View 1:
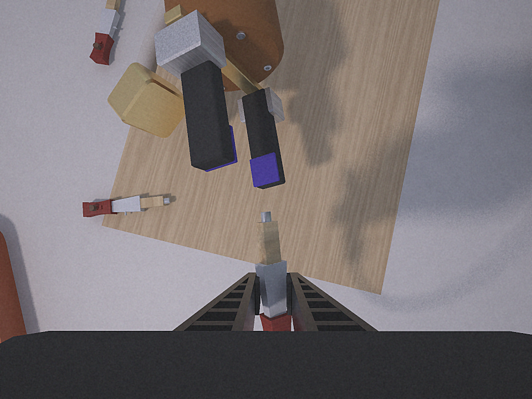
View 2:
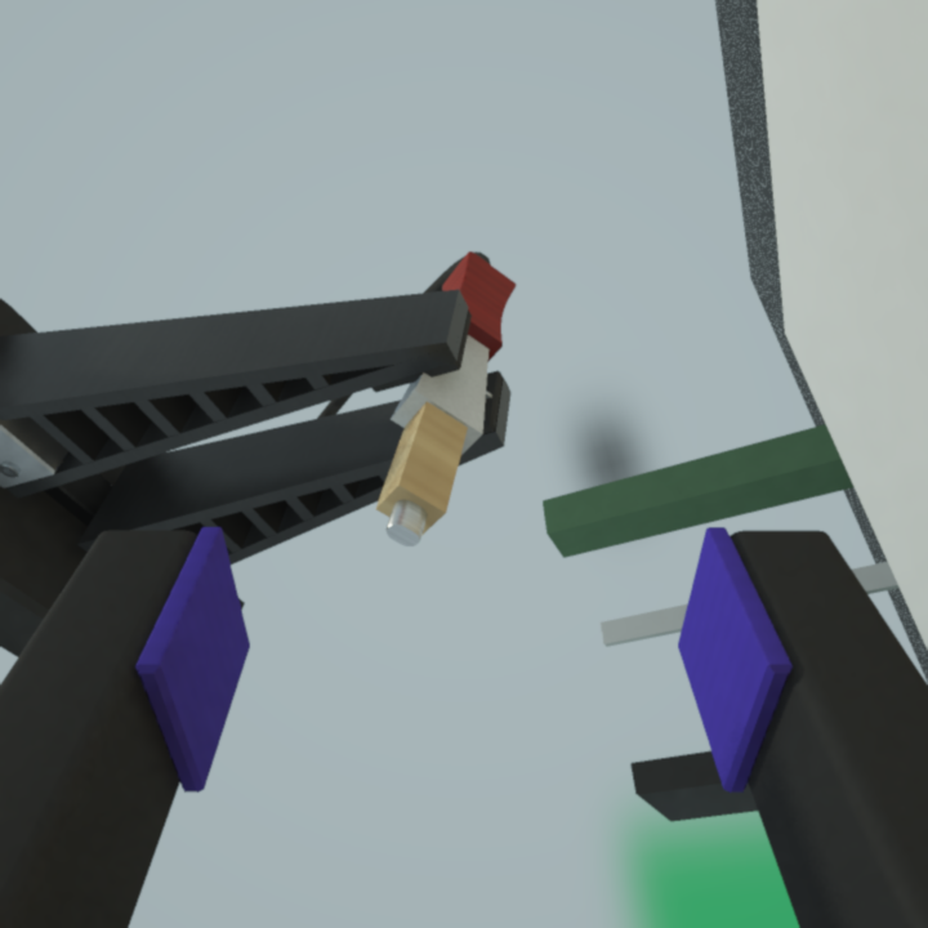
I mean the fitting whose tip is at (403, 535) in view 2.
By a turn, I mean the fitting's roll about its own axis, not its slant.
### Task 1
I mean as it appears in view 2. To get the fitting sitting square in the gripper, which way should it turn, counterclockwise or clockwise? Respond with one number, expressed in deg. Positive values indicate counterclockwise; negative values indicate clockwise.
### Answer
-32

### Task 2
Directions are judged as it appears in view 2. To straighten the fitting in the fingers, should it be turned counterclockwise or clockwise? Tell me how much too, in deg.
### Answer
32 degrees clockwise
